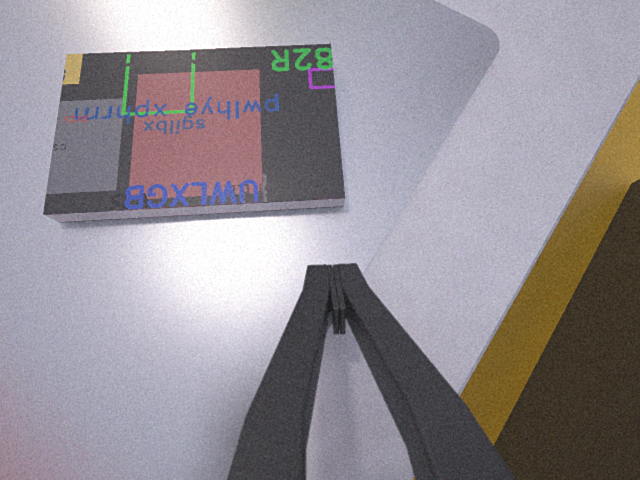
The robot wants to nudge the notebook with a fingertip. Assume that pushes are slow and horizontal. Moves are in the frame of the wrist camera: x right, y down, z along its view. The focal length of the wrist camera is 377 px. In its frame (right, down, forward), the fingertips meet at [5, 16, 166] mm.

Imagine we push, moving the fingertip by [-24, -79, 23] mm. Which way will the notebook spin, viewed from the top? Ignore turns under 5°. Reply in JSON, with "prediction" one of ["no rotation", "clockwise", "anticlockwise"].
{"prediction": "anticlockwise"}
